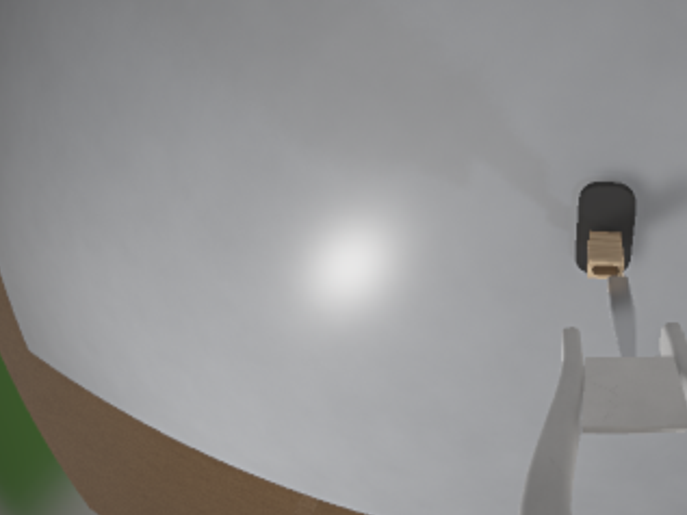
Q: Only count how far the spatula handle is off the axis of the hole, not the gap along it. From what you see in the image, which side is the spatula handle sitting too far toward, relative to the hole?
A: The right
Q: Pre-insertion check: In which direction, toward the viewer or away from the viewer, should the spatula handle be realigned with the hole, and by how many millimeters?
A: Toward the viewer, 3 mm
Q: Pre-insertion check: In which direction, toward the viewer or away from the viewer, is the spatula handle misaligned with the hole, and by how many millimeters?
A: Away from the viewer, 3 mm
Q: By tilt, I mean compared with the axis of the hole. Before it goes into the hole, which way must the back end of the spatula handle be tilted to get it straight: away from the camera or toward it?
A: The back end must be tilted 8° away from the camera.
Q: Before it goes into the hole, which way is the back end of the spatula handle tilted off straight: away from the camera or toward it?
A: The back end is tilted 8° toward the camera.
